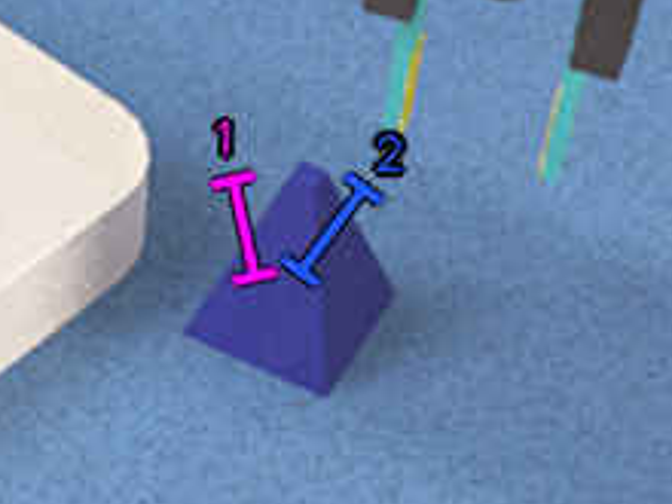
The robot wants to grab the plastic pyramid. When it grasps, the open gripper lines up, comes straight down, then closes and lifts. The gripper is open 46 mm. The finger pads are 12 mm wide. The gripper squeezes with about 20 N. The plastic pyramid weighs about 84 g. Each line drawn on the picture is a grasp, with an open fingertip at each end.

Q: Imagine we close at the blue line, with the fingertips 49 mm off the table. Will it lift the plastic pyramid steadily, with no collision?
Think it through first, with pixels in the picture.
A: Open fingertips: [300, 271] and [363, 188]
Way in: clear.
The fingers overlap it by 22 mm from their tips.
Width at the pads: 23 mm
Once gripped, the pads press on it about 20° from head-on.
Weight: about 84 g
Center of mass: [295, 274], 9 mm horizontally from the middle of where it's gripped
The pads can hold that.
Answer: Yes
